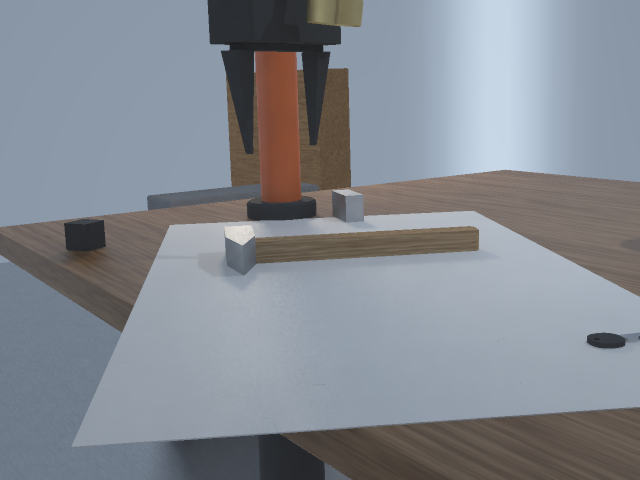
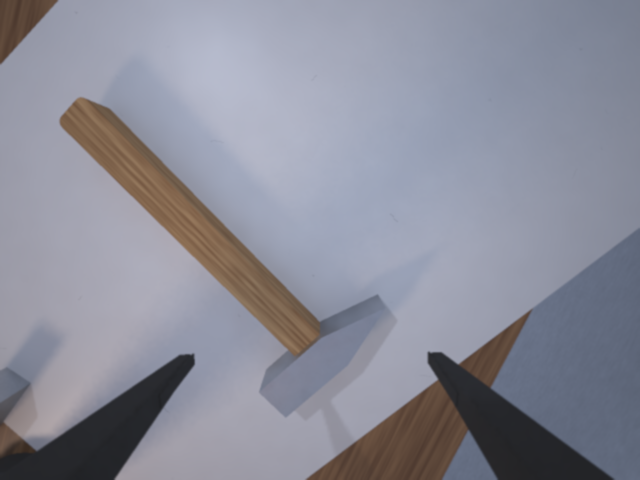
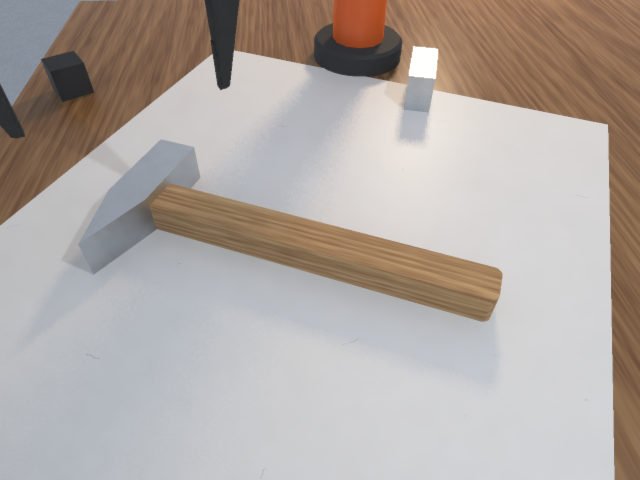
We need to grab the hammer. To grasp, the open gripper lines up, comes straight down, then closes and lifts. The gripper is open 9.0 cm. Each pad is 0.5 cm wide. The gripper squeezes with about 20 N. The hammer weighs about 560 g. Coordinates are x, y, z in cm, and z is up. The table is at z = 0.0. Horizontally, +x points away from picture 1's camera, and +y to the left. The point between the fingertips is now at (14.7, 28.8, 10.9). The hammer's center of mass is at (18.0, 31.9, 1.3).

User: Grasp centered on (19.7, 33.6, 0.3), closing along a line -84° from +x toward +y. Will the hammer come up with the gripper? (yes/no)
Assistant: yes
